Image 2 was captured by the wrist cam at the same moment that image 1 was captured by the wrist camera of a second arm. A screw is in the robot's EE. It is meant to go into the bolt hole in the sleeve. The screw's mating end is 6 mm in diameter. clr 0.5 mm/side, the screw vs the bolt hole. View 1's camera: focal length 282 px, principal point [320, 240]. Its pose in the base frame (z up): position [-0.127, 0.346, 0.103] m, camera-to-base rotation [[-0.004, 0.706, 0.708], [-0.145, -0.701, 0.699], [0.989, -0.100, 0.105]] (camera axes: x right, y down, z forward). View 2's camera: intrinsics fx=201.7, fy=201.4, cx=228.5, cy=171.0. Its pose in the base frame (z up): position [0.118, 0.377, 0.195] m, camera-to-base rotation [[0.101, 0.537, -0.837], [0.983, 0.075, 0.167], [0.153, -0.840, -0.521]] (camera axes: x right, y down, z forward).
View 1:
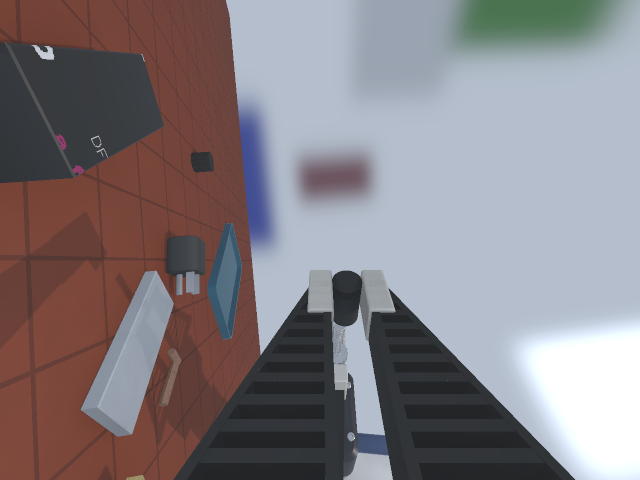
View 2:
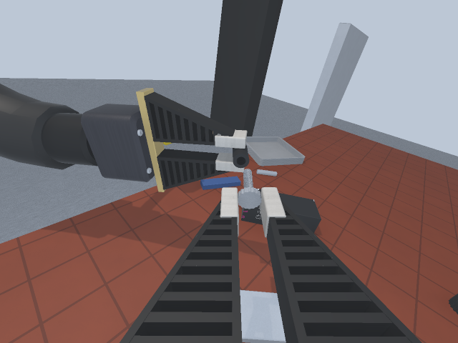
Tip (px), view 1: [340, 324]
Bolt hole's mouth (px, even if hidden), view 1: [344, 314]
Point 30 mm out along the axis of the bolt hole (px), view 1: [341, 349]
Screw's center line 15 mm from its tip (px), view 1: [336, 342]
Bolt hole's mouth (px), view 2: [241, 161]
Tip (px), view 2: [247, 172]
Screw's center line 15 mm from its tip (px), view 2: [248, 186]
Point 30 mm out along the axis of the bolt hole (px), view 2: [243, 184]
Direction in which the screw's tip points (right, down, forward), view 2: [0.03, -0.60, 0.80]
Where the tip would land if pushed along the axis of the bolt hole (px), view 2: [246, 162]
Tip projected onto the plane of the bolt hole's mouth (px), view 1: [341, 307]

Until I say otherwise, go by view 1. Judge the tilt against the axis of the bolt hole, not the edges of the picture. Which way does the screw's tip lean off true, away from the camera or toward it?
Away

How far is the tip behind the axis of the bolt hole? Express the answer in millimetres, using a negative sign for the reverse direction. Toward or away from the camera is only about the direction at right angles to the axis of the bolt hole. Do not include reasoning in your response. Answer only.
3.7

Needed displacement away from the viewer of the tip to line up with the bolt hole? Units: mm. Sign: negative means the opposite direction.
-3.7

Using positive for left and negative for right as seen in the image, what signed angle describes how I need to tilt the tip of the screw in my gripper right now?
4°

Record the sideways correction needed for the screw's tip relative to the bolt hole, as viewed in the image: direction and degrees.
Left, 4°

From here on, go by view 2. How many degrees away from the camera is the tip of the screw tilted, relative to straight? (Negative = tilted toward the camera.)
-4°

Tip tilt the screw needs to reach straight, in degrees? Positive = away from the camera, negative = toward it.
+4°

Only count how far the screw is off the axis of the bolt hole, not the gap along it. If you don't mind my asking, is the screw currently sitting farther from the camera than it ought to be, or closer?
farther
